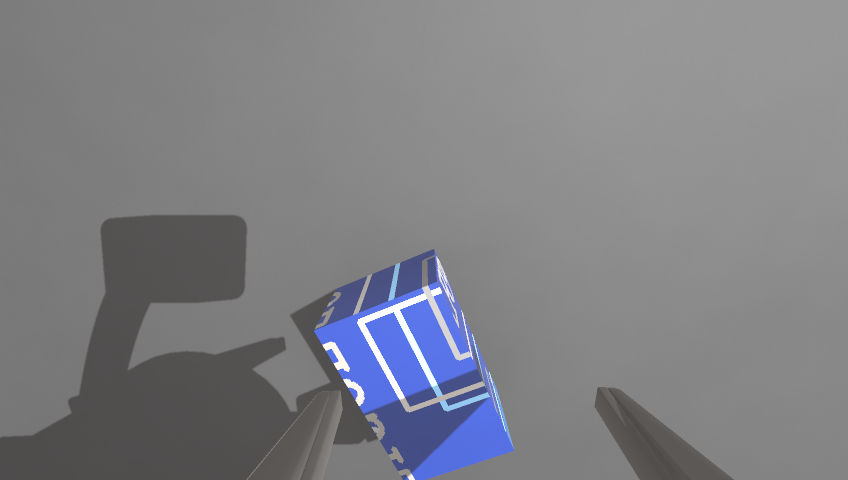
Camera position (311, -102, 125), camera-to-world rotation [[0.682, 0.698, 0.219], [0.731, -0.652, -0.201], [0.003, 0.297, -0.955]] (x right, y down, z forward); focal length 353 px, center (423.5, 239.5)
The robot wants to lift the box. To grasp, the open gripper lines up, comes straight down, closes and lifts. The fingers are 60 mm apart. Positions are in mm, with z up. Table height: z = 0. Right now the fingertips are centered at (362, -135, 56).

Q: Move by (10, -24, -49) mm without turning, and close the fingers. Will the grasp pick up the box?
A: Yes.

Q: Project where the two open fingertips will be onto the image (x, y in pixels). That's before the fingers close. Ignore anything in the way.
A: (345, 357) and (499, 355)

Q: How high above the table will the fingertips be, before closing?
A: 7 mm

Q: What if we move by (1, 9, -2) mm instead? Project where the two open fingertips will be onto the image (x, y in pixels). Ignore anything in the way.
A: (373, 373) and (626, 370)

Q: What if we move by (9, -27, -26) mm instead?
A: (323, 405) and (506, 402)
